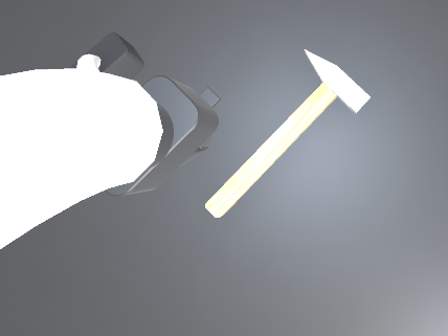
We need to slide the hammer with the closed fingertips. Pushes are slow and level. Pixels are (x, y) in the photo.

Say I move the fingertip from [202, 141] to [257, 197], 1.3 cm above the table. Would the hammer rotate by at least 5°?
Yes.
